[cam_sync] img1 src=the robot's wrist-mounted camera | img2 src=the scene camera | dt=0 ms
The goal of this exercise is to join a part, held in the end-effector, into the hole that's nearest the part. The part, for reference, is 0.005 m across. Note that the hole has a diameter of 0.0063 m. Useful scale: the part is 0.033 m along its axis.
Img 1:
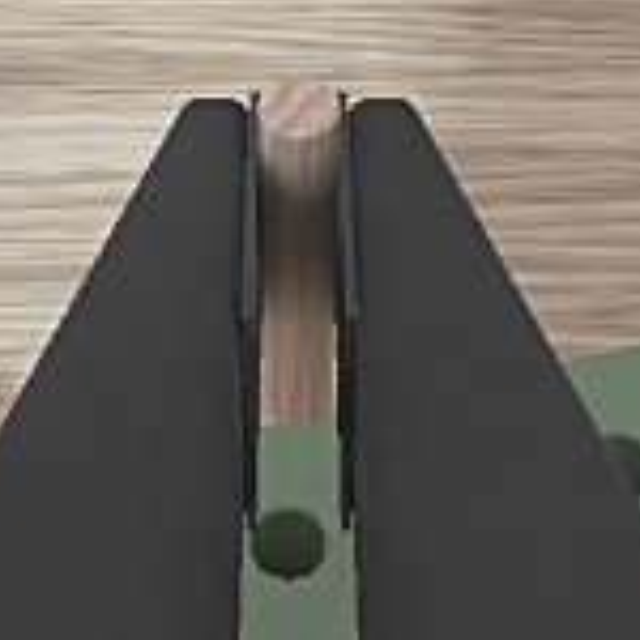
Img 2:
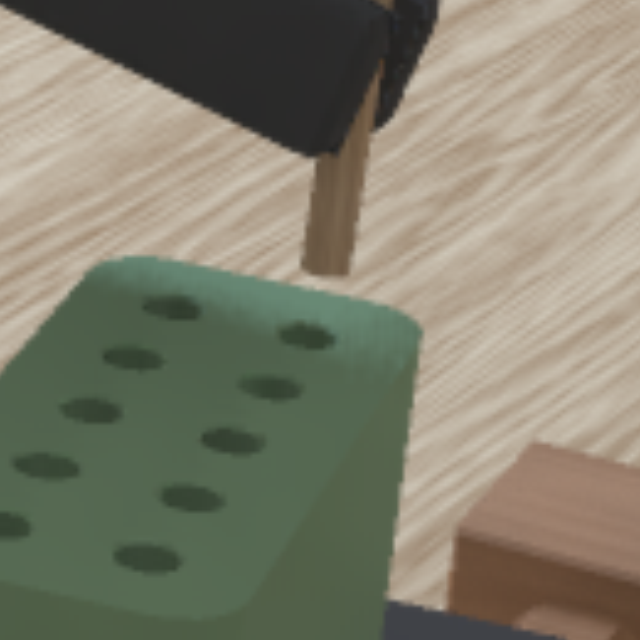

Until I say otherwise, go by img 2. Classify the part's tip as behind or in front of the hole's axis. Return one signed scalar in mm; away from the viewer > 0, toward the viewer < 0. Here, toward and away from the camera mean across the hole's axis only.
-2

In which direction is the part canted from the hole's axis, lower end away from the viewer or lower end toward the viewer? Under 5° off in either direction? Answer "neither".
neither

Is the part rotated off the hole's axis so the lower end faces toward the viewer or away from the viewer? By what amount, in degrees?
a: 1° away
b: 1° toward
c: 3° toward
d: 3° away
c
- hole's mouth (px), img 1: (288, 541)
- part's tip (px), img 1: (298, 399)
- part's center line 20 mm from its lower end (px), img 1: (298, 235)
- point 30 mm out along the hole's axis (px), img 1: (310, 327)
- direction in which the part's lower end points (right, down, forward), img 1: [0.00, 0.61, 0.80]
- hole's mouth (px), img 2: (270, 385)
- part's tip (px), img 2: (325, 269)
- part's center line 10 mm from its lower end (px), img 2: (339, 174)
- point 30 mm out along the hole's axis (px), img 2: (305, 107)
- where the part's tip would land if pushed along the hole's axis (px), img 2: (308, 399)
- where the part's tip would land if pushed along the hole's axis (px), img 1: (289, 492)

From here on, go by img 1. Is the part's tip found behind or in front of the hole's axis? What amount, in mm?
4 mm behind
